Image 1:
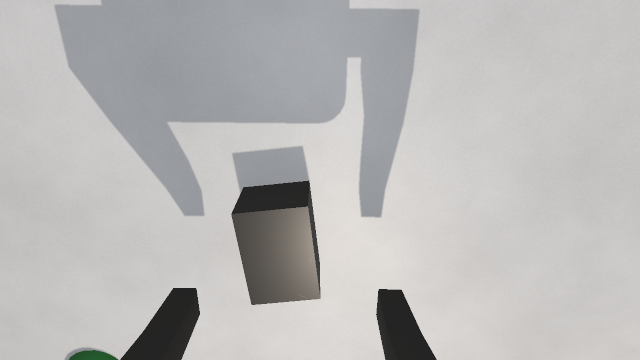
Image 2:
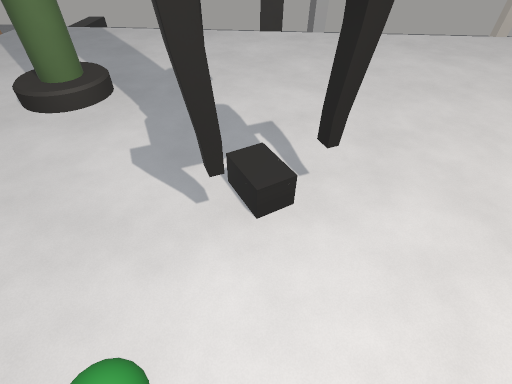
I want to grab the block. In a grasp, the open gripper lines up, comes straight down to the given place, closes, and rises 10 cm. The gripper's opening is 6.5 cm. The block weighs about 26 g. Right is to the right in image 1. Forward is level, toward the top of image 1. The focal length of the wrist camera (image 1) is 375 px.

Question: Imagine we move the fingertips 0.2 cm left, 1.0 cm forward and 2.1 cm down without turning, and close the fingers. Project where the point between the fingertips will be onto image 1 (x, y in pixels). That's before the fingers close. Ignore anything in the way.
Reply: [286, 247]

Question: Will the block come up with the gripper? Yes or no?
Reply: Yes
